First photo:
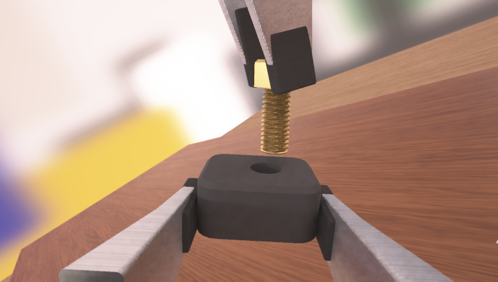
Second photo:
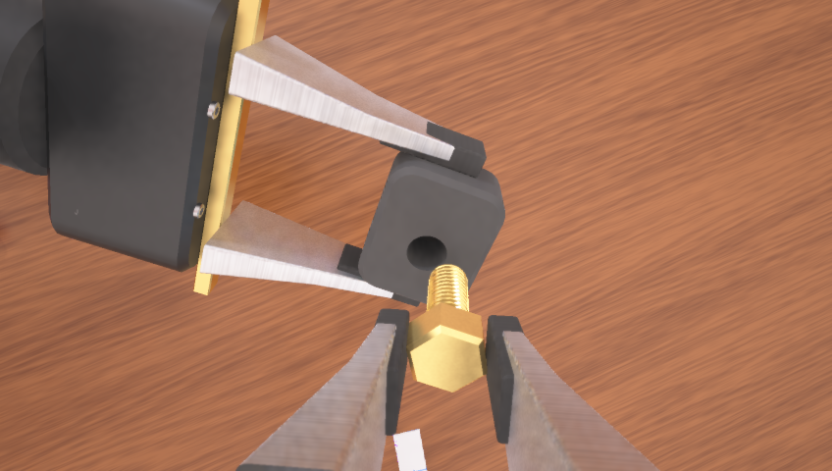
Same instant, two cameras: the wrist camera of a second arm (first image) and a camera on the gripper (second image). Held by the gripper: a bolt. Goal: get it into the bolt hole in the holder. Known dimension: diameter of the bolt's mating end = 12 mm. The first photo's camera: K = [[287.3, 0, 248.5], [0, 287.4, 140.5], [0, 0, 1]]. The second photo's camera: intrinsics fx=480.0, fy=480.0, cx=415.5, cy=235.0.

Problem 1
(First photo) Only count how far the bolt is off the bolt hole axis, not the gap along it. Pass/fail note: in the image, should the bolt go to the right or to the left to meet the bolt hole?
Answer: To the left

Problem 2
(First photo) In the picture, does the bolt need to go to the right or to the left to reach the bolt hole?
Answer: It needs to go to the left.

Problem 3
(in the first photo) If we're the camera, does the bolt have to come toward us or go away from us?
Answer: toward us

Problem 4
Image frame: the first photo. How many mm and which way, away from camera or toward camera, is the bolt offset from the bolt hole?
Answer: 8.8 mm away from the camera.
